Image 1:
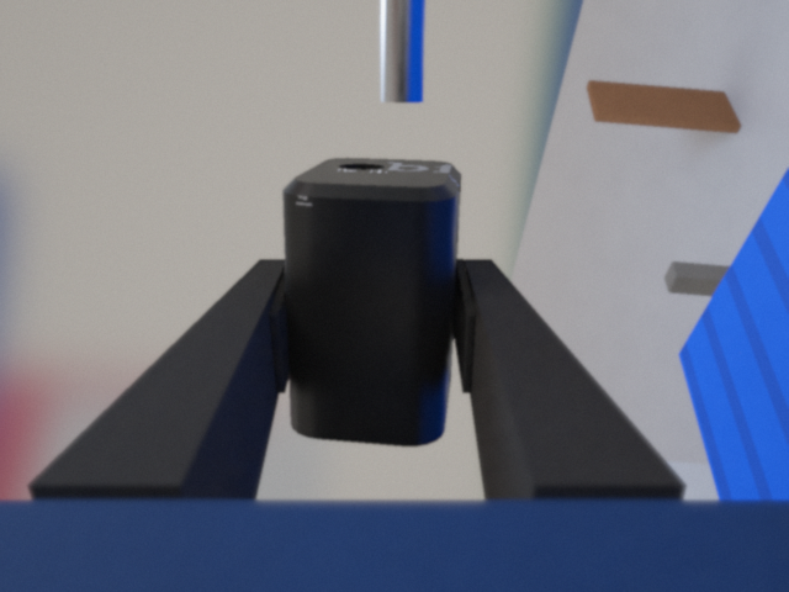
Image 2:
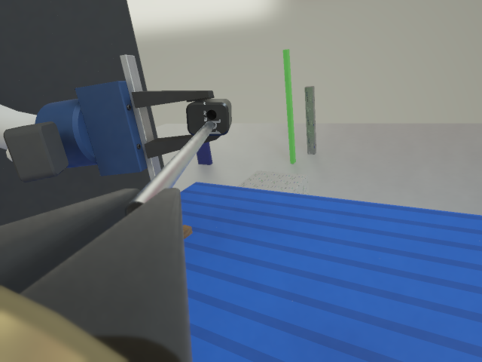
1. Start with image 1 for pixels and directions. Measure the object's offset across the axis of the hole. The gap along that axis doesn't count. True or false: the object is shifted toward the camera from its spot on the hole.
True
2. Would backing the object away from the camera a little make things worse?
No
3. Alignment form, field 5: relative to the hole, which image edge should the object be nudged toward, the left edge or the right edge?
Left edge
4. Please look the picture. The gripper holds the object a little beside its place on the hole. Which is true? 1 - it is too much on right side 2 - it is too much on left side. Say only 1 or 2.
1
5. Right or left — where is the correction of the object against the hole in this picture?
Left
